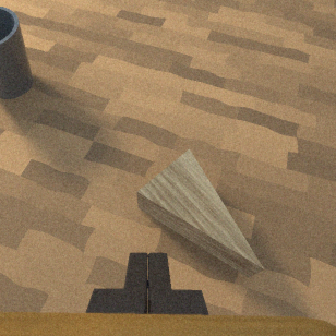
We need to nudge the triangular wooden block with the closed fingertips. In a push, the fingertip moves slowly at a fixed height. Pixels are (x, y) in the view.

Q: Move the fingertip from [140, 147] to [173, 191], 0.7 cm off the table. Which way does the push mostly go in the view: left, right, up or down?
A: down

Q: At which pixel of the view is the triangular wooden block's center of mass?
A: [190, 207]

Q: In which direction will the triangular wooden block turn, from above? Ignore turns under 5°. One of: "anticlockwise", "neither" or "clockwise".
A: neither
